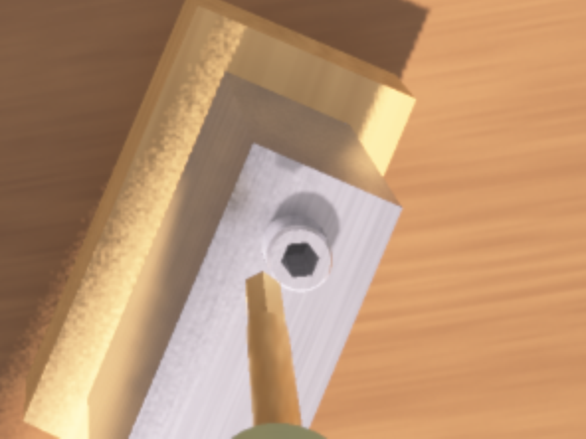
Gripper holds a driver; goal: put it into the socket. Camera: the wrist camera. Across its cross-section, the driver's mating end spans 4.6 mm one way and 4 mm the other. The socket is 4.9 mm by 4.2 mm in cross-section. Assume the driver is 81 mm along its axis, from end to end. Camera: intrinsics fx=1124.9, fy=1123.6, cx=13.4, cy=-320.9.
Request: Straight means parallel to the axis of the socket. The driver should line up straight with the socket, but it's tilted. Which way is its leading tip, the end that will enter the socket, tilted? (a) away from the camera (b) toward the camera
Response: a

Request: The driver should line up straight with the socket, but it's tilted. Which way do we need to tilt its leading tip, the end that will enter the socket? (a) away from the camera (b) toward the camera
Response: b

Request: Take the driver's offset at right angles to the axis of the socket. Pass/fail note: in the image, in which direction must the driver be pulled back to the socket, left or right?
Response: Right

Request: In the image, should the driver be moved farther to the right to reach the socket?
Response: Yes

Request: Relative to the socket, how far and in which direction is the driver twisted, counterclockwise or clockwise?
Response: It's twisted 22.7° counterclockwise.

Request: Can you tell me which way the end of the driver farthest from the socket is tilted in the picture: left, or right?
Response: Left

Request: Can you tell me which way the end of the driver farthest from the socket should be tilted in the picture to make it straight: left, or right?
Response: Right

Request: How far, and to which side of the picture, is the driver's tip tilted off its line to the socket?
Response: 5.2° to the right

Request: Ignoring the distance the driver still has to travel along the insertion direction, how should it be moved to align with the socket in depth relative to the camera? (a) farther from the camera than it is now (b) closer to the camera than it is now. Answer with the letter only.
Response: a

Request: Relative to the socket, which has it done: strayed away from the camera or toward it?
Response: toward
